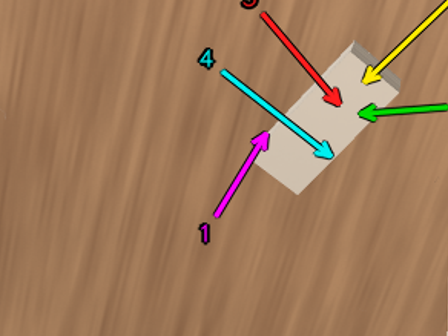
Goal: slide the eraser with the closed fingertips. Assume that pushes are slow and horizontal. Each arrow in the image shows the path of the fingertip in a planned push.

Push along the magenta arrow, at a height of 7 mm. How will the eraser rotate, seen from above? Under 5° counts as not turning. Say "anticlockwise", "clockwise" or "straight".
clockwise
